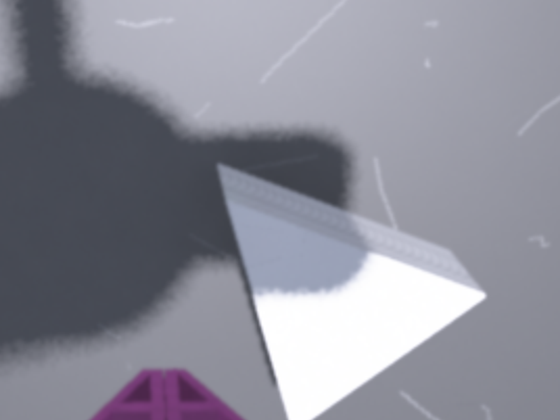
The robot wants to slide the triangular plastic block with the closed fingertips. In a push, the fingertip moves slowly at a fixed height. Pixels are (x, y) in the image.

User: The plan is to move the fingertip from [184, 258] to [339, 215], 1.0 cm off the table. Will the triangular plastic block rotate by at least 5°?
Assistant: Yes.
